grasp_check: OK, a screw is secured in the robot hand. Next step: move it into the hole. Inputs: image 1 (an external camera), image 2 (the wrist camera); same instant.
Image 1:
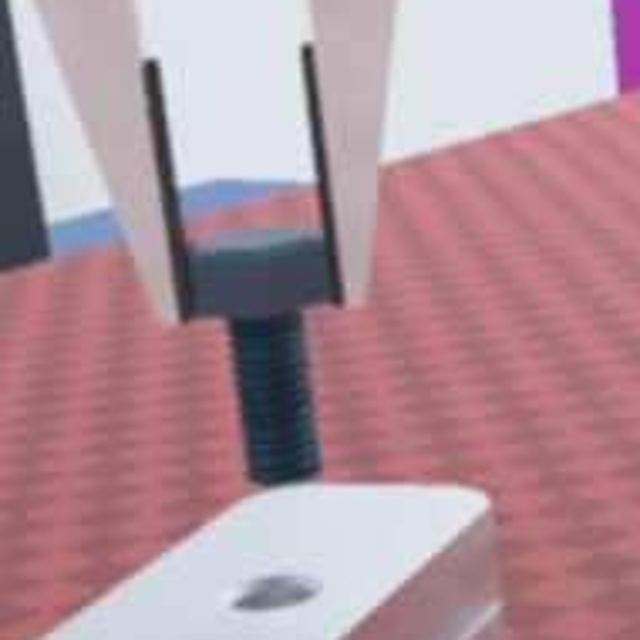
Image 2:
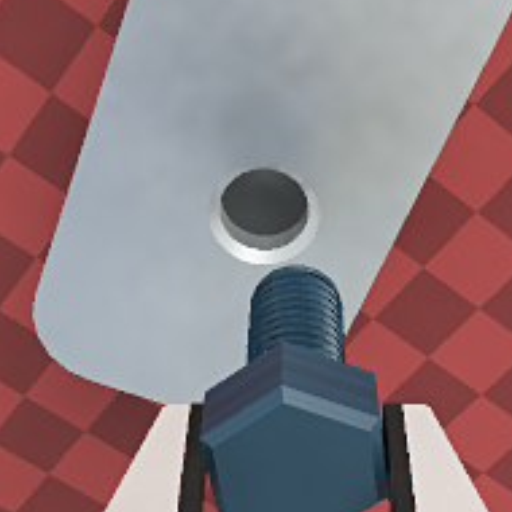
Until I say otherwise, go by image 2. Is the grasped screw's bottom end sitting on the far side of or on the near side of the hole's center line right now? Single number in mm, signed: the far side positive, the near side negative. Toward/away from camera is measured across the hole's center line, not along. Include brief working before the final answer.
Image 2: leading end at (296, 303), hole at (263, 215)
Image 1: leading end at (285, 476), hole at (272, 592)
Let g be the gap along the axis, d the offset away from image 2's camera, and s the offset to the right in image 2
s ≈ 4.6 mm
In image 2 it looks 11.0 mm out along the axis: 0.45 g + 0.89 d - 0.03 s = 11.0
In image 1 it looks 16.4 mm out along the axis: 0.95 g - 0.32 d - 0.05 s = 16.4
Solving: g = 18.6 mm, d = 3.1 mm
Final answer: +3.1
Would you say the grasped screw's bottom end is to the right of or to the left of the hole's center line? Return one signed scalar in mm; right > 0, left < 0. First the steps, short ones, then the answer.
Leading end at (296, 303), hole at (263, 215)
Gap along the axis ≈ 18.6 mm
Pushed straight in, it lands at (296, 235)
Its miss has a component of 32.9 px right
Scale that way ≈ 7.12 px/mm
Offset = 32.9 / 7.12 = 4.6 mm
Final answer: +4.6
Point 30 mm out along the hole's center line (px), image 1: (245, 397)
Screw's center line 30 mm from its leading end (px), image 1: (258, 272)
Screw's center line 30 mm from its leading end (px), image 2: (296, 446)
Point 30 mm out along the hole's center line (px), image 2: (258, 329)
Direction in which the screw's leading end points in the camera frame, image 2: [0.00, -0.60, 0.80]
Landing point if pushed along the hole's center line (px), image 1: (301, 596)
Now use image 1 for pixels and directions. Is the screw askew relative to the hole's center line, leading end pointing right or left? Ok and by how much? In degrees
0 degrees
